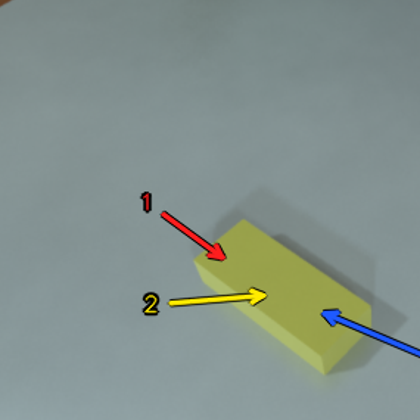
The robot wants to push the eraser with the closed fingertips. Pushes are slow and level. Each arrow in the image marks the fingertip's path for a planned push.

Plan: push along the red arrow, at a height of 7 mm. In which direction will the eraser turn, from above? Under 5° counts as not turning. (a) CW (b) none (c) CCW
b
